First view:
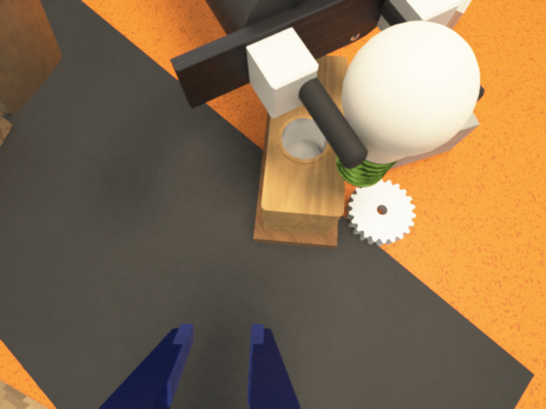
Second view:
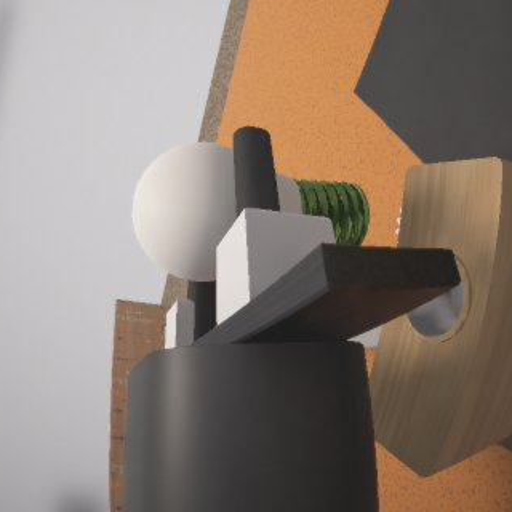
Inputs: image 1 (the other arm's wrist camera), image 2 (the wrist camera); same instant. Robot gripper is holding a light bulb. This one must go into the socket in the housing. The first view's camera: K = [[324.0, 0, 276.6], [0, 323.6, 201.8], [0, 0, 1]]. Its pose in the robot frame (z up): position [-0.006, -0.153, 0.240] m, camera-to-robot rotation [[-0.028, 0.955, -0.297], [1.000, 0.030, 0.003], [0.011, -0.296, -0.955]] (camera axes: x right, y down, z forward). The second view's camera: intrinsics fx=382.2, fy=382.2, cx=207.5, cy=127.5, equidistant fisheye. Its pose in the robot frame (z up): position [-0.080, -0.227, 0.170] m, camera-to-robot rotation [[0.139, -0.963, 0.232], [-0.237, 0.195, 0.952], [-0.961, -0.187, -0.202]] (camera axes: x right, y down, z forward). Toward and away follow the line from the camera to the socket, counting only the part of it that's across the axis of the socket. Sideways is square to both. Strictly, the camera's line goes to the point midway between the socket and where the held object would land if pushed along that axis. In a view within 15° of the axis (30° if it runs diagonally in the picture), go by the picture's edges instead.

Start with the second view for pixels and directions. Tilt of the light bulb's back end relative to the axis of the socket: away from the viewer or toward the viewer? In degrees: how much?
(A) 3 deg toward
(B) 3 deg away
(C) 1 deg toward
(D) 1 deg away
B
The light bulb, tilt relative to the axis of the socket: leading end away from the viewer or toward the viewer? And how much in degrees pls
toward, 3 deg
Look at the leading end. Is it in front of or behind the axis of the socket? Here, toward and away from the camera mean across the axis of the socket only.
behind
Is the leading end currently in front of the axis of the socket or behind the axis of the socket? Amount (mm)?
behind, 24.6 mm
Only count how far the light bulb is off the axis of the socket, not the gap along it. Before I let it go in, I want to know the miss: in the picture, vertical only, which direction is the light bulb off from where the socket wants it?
Up
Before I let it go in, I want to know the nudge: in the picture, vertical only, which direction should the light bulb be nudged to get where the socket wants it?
Down
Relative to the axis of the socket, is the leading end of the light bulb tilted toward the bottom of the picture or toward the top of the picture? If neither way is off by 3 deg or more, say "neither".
up
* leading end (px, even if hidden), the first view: (359, 165)
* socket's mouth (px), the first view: (304, 138)
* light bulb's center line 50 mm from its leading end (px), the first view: (400, 100)
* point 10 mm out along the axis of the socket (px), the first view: (306, 129)
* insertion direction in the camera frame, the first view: [-0.01, 0.30, 0.95]
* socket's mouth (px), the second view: (432, 297)
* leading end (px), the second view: (351, 217)
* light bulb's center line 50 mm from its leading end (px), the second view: (215, 212)
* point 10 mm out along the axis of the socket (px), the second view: (411, 298)
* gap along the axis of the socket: 19.7 mm
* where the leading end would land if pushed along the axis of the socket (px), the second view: (391, 221)
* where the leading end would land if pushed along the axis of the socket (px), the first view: (350, 179)
